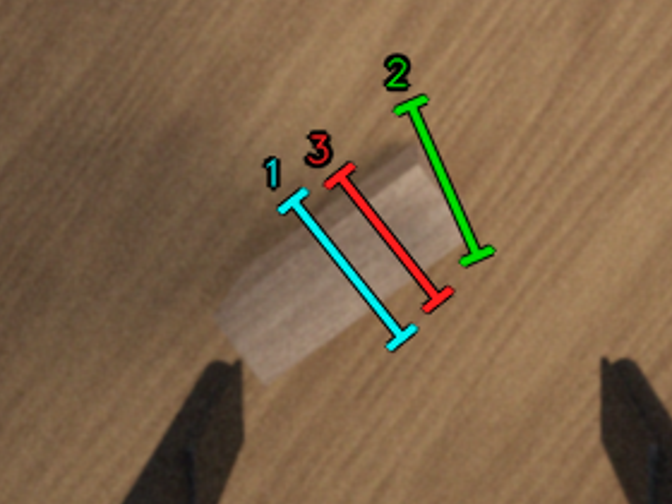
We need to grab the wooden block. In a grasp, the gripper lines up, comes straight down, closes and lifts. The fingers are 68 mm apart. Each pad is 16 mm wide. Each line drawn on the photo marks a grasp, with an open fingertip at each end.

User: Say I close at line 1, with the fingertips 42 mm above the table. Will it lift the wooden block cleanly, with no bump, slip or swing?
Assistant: Yes
